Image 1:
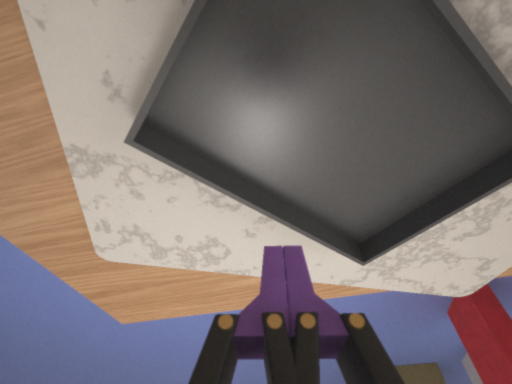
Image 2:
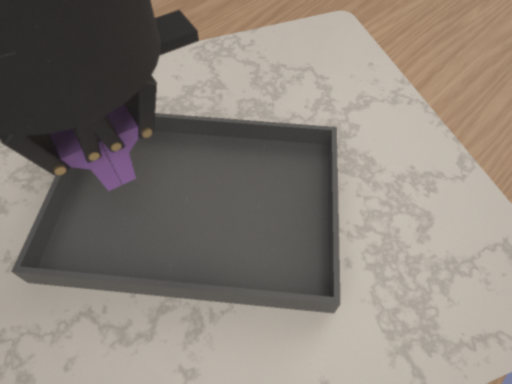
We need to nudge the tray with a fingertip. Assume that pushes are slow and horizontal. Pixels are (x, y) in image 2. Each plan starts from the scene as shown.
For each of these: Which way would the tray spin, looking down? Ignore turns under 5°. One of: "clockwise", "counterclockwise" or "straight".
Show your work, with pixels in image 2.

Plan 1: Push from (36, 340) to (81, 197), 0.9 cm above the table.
Center of mass: (196, 201)
Looking along the push, its line passes 8.6 cm left of the center of mass.
Pushing on the left turns it clockwise.
Answer: clockwise

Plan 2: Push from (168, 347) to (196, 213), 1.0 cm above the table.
Center of mass: (196, 201)
Looking along the push, its line passes 0.3 cm right of the center of mass.
That leaves almost no lever to turn it.
Answer: straight

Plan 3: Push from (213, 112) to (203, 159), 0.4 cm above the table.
Center of mass: (196, 201)
Looking along the push, its line passes 0.2 cm right of the center of mass.
That leaves almost no lever to turn it.
Answer: straight

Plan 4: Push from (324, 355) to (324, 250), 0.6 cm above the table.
Center of mass: (196, 201)
Looking along the push, its line passes 9.7 cm right of the center of mass.
Pushing on the right turns it counterclockwise.
Answer: counterclockwise

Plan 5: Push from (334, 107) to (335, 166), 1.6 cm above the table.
Center of mass: (196, 201)
Looking along the push, its line passes 10.4 cm left of the center of mass.
Pushing on the left turns it clockwise.
Answer: clockwise

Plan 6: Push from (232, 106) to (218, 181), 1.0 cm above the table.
Center of mass: (196, 201)
Looking along the push, its line passes 1.5 cm left of the center of mass.
Pushing on the left turns it clockwise.
Answer: clockwise

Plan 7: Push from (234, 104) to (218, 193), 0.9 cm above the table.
Center of mass: (196, 201)
Looking along the push, its line passes 1.6 cm left of the center of mass.
Pushing on the left turns it clockwise.
Answer: clockwise

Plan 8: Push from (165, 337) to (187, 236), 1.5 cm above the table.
Center of mass: (196, 201)
Looking along the push, its line passes 0.1 cm right of the center of mass.
That leaves almost no lever to turn it.
Answer: straight
